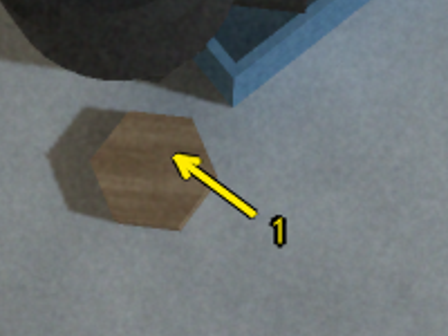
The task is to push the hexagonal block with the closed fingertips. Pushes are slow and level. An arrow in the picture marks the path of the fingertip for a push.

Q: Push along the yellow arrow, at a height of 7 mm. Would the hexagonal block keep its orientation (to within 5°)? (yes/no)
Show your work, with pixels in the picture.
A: The push goes from (252, 213) to (177, 157).
In the picture, it goes mostly left.
The center of mass is at (154, 171).
The push's line passes above the center of mass.
Pushing left, above the center of mass, turns it counterclockwise.
Answer: no
